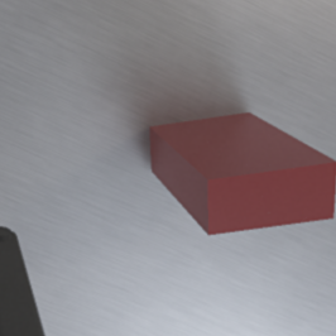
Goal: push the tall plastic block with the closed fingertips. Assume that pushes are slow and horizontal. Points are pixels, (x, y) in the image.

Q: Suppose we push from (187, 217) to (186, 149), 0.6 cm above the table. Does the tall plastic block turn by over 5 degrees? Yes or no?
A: Yes
